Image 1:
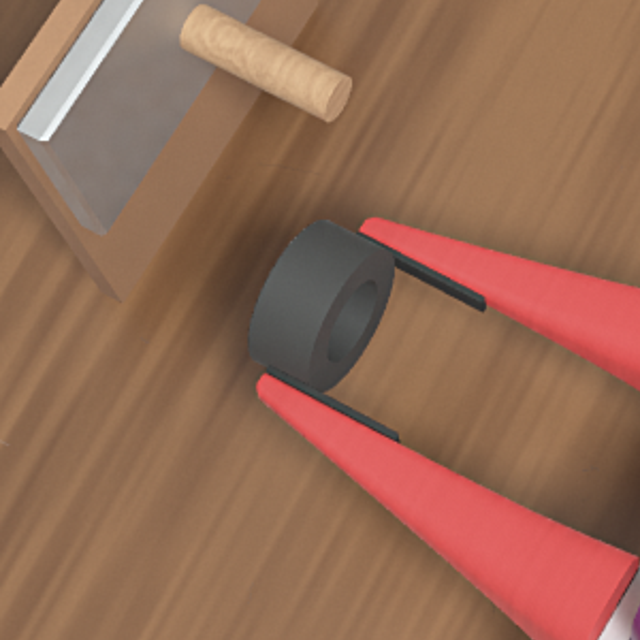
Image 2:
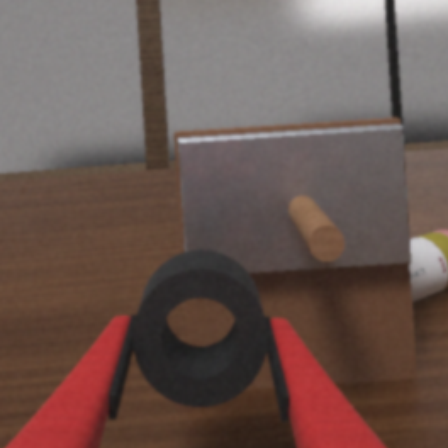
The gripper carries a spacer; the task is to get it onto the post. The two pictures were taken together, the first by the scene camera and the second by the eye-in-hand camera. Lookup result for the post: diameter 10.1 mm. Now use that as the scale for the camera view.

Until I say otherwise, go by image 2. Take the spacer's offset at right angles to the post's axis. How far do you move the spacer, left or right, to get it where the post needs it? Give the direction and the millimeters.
38.0 mm right

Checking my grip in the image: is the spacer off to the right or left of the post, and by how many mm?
Left, 38.0 mm

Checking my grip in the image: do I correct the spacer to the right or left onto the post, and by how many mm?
Right, 38.0 mm

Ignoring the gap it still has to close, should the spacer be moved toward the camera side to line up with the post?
Yes

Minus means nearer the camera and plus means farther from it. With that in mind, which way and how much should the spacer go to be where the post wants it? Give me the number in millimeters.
-3.4 mm

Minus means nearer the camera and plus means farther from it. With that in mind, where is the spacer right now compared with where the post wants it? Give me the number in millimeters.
+3.4 mm

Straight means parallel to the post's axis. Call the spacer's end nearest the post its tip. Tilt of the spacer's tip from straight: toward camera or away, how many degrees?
Away, 2°

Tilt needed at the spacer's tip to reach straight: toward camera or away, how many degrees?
Toward, 2°
